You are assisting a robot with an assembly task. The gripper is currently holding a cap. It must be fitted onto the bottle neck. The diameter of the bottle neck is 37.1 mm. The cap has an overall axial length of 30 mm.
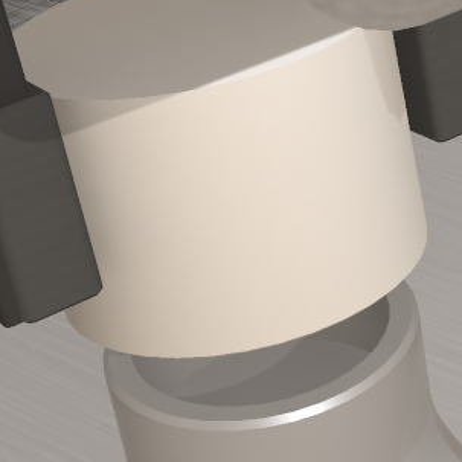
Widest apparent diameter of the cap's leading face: 372 px
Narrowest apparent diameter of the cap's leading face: 162 px
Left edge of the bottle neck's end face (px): (108, 357)
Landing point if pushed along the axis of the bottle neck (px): (260, 326)
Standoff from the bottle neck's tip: 0.0091 m
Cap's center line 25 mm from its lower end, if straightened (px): (209, 67)
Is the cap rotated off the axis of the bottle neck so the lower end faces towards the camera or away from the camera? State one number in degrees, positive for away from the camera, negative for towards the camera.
-5
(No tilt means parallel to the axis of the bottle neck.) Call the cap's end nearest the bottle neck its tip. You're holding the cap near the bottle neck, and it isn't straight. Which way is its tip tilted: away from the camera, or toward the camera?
toward
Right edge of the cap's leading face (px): (424, 221)
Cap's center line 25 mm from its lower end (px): (200, 60)
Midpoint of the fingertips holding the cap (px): (233, 187)
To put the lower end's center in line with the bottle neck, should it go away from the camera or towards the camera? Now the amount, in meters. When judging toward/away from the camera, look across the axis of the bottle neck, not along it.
Away, 0.0001 m
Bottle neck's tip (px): (261, 326)
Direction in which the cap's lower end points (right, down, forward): [0.12, 0.89, 0.43]
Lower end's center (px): (247, 261)
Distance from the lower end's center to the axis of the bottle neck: 0.0002 m
